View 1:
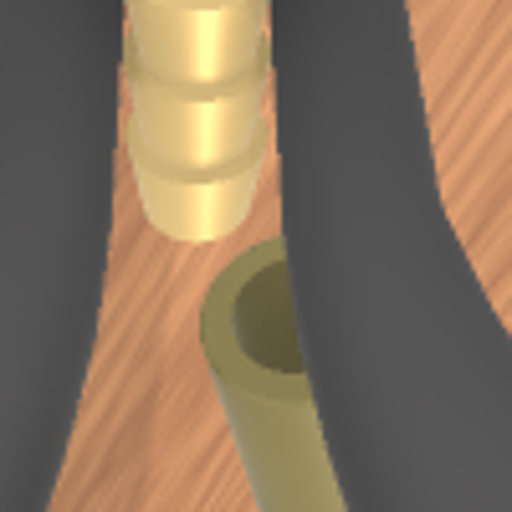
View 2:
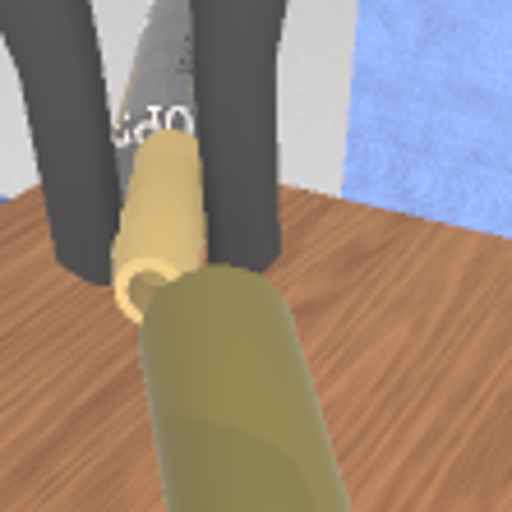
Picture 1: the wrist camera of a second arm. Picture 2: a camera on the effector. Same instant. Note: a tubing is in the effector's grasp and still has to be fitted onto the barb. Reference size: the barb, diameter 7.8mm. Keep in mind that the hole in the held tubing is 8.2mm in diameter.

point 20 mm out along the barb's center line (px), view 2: (124,430)
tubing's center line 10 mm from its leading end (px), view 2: (235,418)
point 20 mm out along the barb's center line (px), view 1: (196,406)
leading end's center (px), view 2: (216,338)
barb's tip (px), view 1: (196,201)
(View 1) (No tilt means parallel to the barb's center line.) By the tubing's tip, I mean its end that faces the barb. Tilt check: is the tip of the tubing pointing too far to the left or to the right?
left
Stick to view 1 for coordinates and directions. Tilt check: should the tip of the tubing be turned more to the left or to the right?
right
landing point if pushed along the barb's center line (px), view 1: (305,213)
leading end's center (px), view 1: (297,313)
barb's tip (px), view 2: (150,293)
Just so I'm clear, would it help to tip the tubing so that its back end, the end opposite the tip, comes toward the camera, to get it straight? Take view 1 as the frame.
Yes
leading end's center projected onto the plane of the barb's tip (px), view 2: (222,282)
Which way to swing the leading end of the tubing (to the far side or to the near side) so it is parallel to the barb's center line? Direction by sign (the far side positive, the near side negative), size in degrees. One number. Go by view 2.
2
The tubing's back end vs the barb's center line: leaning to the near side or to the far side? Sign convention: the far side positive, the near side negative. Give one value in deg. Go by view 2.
2
